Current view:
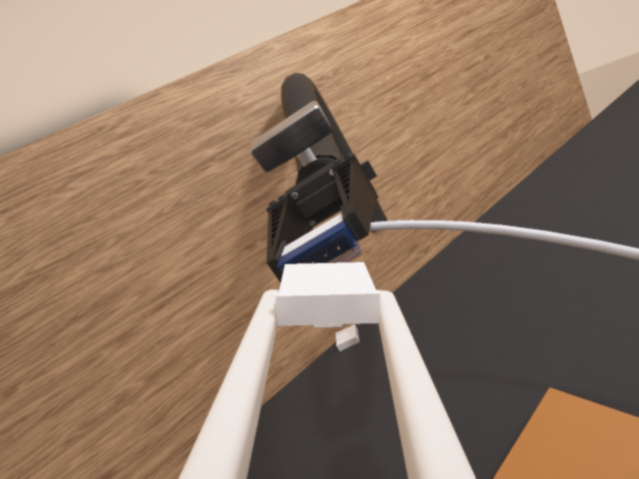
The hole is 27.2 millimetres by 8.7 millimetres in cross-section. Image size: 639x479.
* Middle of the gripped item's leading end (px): (324, 274)
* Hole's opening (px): (319, 260)
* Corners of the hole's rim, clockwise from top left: (284, 268), (343, 234), (354, 252), (296, 285)
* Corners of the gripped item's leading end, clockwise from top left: (285, 264), (363, 262), (363, 285), (286, 287)
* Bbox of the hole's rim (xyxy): [284, 234, 354, 285]
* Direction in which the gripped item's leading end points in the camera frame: [-0.03, -0.26, 0.96]
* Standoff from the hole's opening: 17.4 mm
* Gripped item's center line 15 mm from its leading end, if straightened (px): (324, 293)
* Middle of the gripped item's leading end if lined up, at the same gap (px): (317, 278)
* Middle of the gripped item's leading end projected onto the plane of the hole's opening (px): (325, 257)
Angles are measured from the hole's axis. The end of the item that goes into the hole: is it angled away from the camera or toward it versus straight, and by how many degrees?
Away from the camera, 2°
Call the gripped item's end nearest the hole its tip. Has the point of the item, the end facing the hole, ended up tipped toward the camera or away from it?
Away from it
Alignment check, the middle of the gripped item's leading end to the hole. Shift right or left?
Left
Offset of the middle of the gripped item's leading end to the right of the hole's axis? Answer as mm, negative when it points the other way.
2.3
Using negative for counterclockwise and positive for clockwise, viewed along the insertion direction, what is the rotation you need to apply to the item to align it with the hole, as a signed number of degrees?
-31°
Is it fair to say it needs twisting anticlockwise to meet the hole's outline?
Yes
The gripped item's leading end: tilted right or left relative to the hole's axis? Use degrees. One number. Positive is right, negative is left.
-3
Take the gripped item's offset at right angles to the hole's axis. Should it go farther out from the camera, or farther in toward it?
Farther out from the camera, 1.4 mm.
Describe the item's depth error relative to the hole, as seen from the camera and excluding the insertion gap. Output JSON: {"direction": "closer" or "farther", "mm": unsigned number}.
{"direction": "closer", "mm": 1.4}
